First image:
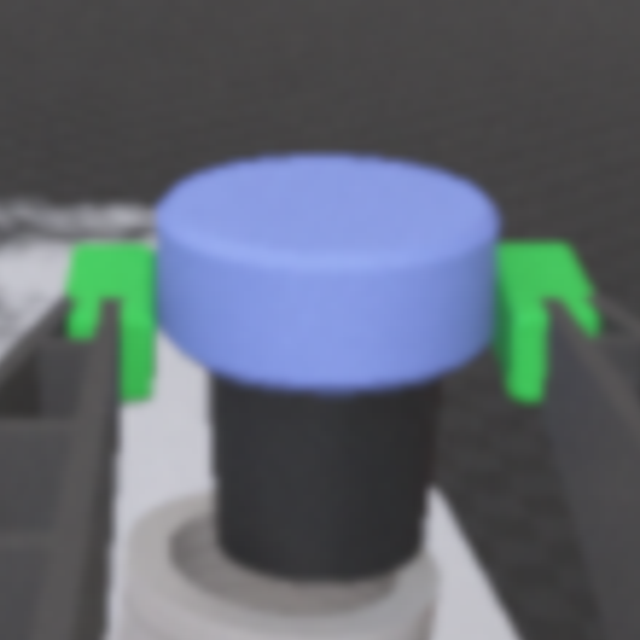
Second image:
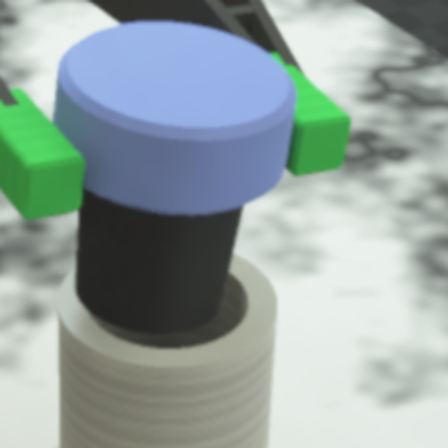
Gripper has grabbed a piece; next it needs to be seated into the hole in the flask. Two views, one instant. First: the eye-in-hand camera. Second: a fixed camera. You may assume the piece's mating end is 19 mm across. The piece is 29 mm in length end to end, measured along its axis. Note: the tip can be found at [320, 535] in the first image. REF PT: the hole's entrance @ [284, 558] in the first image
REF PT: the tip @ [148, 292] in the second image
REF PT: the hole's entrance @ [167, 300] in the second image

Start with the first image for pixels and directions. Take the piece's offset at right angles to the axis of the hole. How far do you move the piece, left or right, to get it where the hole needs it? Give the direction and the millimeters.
2.7 mm left

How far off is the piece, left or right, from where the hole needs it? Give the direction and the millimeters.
2.7 mm right

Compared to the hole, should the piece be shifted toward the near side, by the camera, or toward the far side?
Toward the near side, 0.6 mm.
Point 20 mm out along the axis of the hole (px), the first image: [314, 335]
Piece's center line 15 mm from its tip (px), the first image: [324, 368]
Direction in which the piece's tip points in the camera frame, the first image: [0.00, 0.97, 0.26]
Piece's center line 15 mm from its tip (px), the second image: [163, 182]
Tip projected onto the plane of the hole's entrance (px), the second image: [148, 307]
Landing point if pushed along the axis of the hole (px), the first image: [316, 559]

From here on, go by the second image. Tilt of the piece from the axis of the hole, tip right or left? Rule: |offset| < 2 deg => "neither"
Left

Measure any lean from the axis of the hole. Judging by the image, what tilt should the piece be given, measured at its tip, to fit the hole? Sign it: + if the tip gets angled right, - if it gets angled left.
6°

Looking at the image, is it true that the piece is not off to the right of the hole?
Yes

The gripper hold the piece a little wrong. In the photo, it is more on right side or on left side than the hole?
Left side
